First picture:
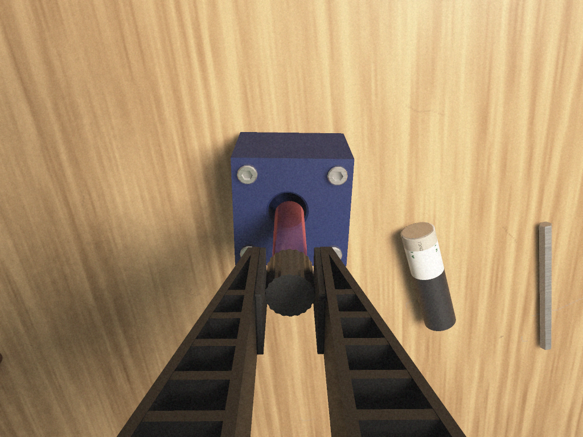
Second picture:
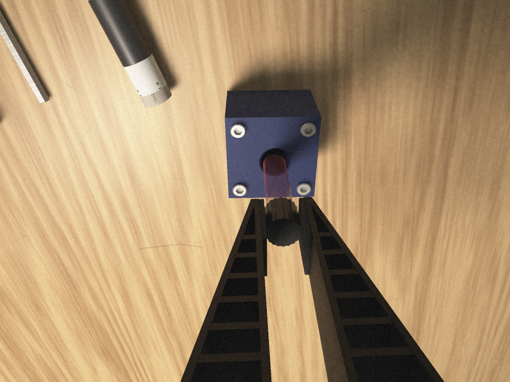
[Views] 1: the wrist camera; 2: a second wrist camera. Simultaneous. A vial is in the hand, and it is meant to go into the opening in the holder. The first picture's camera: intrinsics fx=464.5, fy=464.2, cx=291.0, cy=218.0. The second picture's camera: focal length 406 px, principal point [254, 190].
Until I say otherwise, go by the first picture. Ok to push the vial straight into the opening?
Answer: Yes. It's lined up and straight, so guide it straight in.
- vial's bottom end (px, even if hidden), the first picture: [289, 213]
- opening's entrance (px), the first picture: [287, 211]
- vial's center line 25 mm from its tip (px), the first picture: [289, 247]
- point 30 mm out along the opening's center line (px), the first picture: [287, 253]
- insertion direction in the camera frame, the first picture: [-0.01, -0.42, 0.91]
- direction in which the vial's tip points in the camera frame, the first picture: [-0.01, -0.42, 0.91]
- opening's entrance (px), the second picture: [275, 162]
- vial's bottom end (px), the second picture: [274, 163]
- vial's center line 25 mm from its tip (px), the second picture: [278, 193]
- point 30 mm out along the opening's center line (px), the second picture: [280, 199]
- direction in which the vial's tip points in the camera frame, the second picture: [-0.02, -0.54, 0.84]
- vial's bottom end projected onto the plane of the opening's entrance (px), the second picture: [274, 161]
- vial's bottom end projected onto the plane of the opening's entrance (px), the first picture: [289, 212]
